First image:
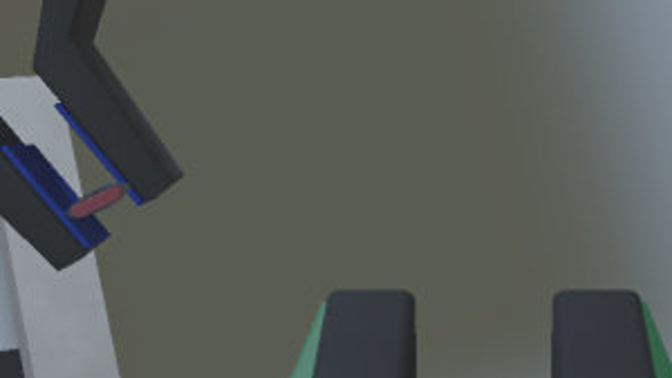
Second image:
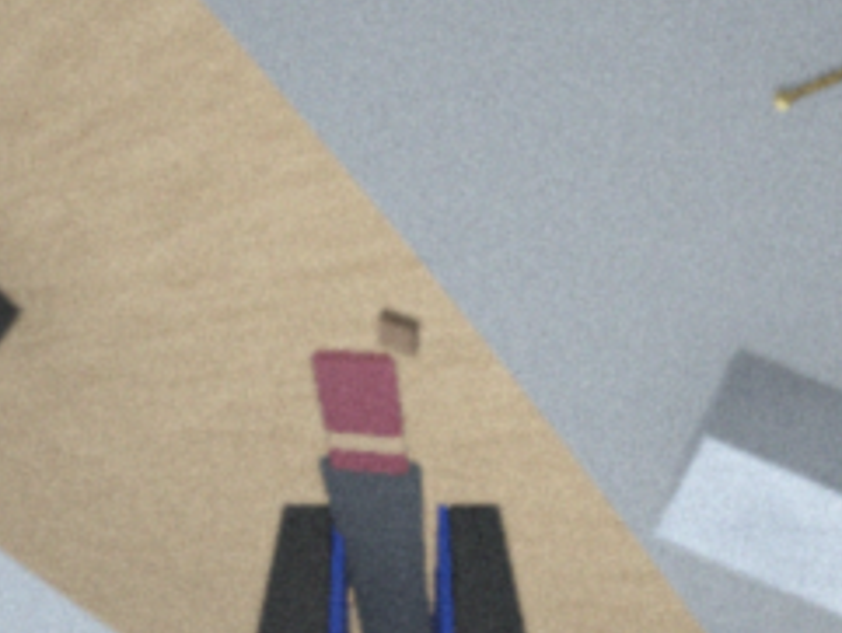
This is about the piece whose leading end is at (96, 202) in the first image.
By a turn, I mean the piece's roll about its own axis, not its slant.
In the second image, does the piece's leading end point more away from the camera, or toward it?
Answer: Toward
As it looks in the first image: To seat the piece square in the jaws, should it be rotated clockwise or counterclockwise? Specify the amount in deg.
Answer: Counterclockwise, 14°
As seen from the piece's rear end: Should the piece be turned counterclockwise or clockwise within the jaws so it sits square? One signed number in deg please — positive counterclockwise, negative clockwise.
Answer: -14
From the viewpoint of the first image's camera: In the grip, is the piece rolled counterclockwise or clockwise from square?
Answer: Clockwise
